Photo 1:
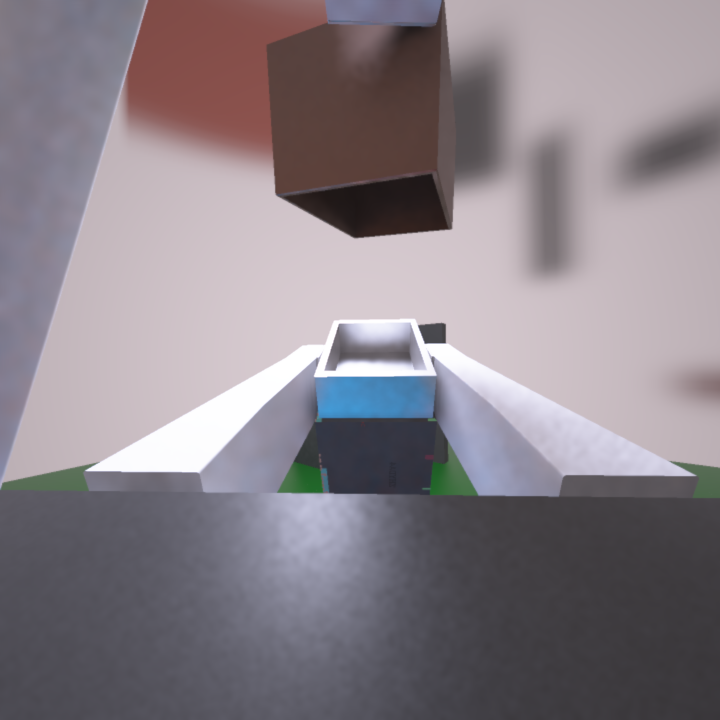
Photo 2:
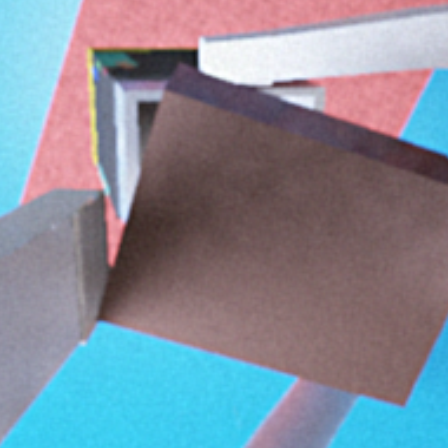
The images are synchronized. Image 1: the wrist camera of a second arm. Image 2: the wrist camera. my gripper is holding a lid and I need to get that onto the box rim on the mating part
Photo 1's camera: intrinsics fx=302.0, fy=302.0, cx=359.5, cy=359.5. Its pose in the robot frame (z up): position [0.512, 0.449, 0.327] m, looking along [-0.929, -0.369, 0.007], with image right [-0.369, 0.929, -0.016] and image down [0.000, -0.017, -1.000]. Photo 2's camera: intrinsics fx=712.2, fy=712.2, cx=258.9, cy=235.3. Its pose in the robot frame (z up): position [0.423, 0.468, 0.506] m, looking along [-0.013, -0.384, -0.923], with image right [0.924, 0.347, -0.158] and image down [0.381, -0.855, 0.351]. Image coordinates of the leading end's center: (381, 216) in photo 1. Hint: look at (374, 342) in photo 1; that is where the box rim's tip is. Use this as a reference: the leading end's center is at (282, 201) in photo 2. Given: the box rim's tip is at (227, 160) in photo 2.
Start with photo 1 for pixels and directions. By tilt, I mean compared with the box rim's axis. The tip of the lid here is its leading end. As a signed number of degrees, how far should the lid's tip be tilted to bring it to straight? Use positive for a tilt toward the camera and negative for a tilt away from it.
-15°

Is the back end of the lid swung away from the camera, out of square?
Yes

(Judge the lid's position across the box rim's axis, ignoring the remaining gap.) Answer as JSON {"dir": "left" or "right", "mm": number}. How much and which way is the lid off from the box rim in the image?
{"dir": "right", "mm": 2.5}

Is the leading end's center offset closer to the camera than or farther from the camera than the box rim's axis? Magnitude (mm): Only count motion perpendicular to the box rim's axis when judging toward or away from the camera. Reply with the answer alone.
0.1 mm closer

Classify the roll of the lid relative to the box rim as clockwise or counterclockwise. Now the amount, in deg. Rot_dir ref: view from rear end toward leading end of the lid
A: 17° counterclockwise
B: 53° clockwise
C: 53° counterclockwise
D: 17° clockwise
D

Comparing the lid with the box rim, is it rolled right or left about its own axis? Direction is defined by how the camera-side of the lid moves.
left

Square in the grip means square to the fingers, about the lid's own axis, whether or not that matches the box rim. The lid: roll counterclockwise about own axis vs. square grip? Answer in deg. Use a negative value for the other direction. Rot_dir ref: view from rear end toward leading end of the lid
-19
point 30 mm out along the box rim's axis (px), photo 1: (373, 257)
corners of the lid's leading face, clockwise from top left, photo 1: (275, 195), (437, 170), (452, 229), (354, 238)
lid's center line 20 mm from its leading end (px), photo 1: (381, 144)
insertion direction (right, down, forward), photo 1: [0.03, 0.90, 0.44]
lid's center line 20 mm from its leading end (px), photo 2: (289, 236)
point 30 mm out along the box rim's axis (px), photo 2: (263, 195)
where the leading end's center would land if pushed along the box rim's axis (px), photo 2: (228, 150)
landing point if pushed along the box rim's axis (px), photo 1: (381, 342)

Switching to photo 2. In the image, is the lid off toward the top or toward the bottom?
Top

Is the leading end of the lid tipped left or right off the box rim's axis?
right
